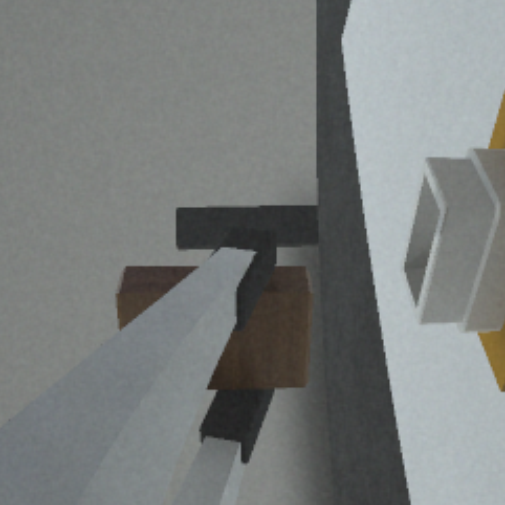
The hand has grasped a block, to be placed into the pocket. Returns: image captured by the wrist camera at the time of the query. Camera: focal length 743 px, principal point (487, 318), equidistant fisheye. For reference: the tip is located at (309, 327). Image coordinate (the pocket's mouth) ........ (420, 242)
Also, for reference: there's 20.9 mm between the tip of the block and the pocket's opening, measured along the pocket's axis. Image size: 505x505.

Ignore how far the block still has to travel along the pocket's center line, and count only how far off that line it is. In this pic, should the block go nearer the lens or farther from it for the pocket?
Nearer
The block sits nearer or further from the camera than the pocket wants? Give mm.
Further, 2.7 mm.
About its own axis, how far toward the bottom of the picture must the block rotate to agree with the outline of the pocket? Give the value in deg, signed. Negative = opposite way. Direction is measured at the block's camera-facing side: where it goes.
12
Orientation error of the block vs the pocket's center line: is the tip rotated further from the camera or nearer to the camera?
nearer
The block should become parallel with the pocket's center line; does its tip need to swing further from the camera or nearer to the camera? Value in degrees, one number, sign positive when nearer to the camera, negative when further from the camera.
-2
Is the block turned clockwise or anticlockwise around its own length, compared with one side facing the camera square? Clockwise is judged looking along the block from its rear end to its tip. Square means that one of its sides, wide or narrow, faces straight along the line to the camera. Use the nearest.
clockwise
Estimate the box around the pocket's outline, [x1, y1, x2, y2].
[403, 173, 440, 309]
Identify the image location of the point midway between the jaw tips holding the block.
(252, 315)
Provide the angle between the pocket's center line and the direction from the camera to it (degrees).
73
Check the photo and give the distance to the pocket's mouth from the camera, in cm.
13.8 cm
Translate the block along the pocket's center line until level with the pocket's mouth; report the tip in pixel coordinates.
(418, 322)
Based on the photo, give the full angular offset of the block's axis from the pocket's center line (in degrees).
3
